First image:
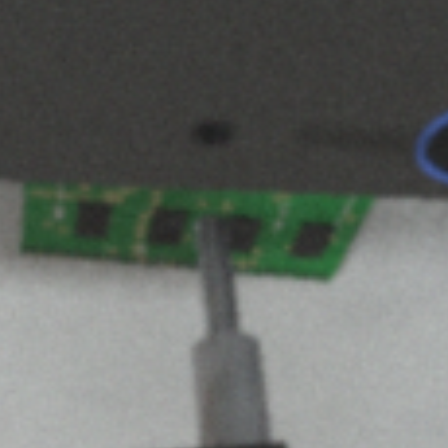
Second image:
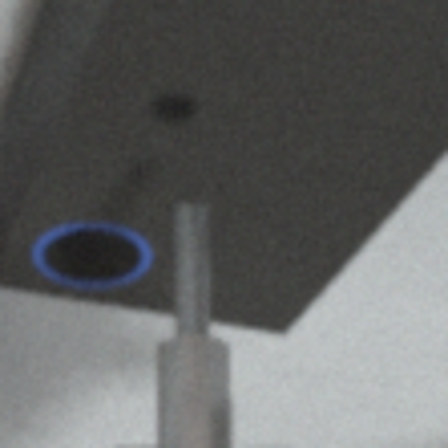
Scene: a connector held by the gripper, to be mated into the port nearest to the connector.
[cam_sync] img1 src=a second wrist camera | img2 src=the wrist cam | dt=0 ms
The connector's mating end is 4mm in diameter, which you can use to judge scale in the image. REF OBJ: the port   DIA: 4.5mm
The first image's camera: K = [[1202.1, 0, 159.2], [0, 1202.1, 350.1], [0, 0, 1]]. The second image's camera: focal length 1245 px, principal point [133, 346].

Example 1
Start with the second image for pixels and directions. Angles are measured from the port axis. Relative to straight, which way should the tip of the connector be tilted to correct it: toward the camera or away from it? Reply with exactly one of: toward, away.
away
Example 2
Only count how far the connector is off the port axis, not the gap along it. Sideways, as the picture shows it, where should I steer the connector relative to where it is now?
Further left
